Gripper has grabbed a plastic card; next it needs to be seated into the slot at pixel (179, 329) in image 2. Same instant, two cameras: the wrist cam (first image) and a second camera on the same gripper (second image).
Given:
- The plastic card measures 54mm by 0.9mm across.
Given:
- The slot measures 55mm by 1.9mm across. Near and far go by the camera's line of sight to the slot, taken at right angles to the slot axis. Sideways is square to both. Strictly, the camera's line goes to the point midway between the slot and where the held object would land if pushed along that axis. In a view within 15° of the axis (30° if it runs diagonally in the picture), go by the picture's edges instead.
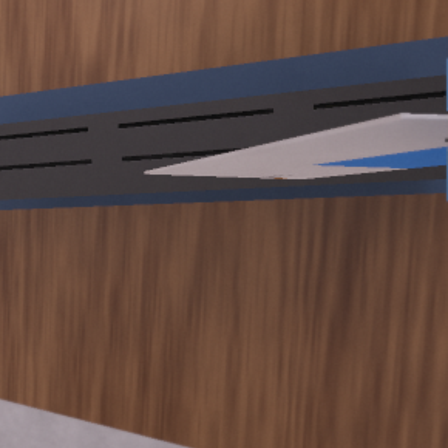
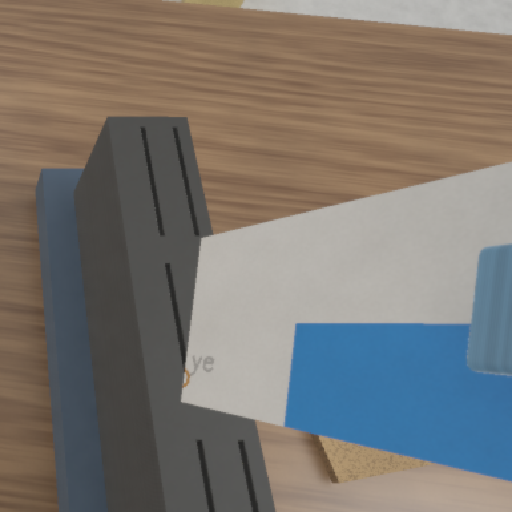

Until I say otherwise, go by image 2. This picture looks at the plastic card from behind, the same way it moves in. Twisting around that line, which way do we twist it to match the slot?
Counterclockwise.

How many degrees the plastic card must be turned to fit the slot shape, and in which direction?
6° counterclockwise

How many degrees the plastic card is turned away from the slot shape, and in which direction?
6° clockwise

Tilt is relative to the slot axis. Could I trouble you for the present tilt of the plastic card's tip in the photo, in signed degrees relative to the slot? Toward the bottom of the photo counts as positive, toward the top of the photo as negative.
-22°

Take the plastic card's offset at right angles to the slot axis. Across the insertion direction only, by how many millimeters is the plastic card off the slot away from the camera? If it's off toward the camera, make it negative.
-6.9 mm

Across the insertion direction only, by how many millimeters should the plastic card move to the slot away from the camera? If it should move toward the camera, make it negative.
+6.9 mm

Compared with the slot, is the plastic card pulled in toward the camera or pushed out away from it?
Pulled in
